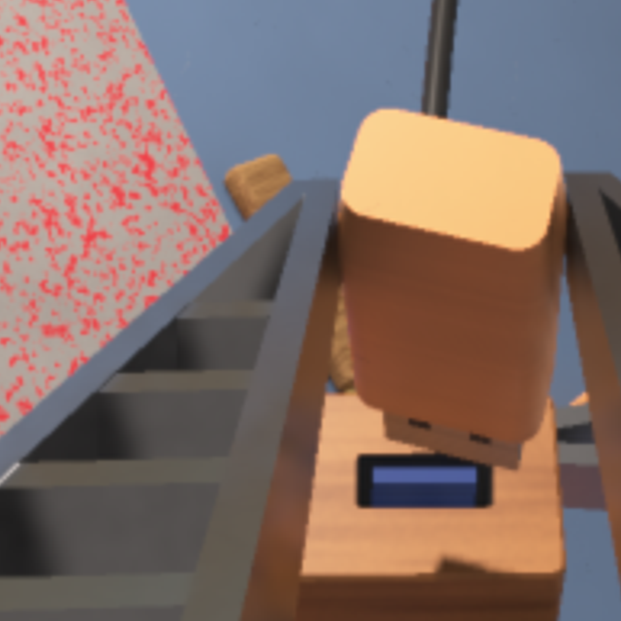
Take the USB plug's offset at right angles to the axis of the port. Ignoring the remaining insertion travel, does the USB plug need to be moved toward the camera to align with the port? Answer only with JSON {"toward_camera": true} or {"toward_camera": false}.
{"toward_camera": false}
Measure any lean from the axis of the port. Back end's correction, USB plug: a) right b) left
a
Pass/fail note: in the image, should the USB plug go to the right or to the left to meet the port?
To the left
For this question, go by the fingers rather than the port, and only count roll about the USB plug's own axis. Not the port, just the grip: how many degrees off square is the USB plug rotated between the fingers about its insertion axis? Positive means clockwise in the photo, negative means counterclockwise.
15°
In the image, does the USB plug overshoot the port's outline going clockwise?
Yes.
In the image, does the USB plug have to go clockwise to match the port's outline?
No.
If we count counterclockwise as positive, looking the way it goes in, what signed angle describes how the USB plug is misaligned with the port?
-15°
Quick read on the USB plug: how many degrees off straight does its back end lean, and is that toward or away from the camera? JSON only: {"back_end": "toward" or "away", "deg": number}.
{"back_end": "toward", "deg": 9}
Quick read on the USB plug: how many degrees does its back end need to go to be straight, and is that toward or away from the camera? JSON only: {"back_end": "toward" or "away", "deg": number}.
{"back_end": "away", "deg": 9}
